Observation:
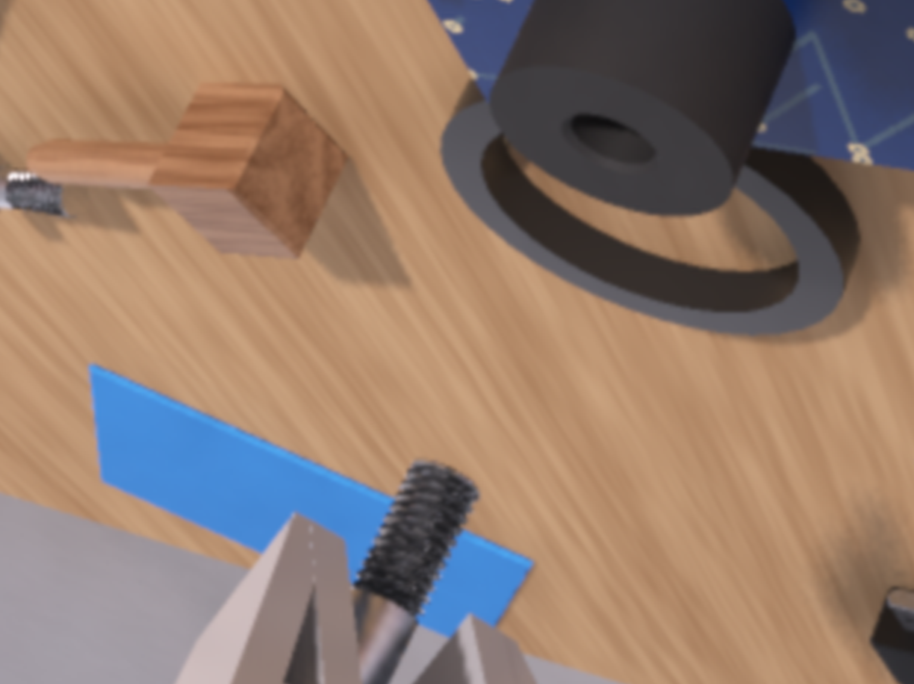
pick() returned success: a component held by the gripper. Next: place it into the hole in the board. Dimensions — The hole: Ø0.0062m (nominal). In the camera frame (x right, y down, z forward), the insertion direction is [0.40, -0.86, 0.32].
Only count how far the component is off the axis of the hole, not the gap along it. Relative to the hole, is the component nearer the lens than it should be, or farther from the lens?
Nearer
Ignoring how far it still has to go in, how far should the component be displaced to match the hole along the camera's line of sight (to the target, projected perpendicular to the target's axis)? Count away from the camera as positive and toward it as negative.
+5.0 mm
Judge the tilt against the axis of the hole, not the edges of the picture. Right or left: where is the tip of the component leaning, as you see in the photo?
right
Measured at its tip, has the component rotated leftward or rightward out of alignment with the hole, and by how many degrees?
Rightward, 2°
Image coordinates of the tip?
[447, 476]
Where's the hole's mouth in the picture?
[609, 144]
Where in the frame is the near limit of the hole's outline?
[618, 125]
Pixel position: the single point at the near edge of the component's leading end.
[451, 466]
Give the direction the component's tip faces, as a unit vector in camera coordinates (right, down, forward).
[0.43, -0.86, 0.28]
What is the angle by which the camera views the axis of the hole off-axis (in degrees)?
63°
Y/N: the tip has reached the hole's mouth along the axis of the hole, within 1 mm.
no
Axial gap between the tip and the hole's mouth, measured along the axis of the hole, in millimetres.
28.3 mm
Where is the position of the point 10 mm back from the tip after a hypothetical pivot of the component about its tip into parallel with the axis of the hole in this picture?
[383, 617]
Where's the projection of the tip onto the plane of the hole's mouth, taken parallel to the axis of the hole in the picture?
[612, 109]
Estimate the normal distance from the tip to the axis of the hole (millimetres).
5.0 mm
